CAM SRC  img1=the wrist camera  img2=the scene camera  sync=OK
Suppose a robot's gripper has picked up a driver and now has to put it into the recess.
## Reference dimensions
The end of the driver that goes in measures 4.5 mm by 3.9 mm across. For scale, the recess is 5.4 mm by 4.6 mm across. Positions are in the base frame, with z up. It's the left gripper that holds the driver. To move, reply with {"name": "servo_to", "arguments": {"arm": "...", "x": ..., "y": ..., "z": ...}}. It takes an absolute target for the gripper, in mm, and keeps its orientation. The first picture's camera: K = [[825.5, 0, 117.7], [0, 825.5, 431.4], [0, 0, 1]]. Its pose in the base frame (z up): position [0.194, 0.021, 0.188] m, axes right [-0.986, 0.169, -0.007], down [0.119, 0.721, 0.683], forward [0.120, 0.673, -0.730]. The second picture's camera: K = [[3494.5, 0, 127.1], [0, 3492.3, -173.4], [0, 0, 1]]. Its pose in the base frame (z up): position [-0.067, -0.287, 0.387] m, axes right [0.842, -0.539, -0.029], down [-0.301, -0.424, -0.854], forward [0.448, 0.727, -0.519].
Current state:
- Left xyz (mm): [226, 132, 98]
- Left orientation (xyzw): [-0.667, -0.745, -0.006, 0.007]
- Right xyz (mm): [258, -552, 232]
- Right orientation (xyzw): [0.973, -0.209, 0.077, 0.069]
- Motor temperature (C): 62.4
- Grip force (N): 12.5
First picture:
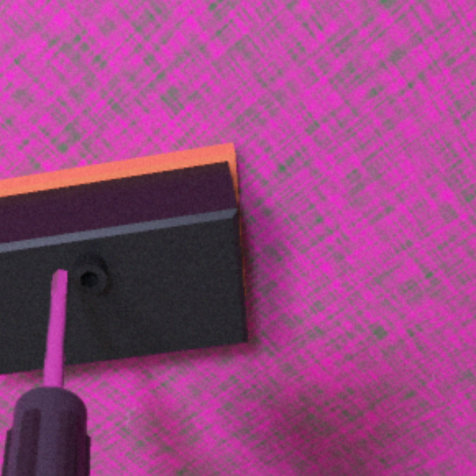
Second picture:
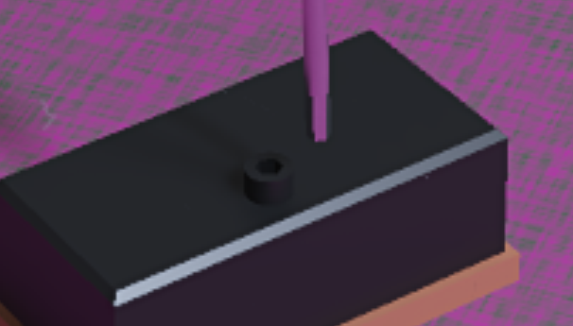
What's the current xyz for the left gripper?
[226, 132, 98]
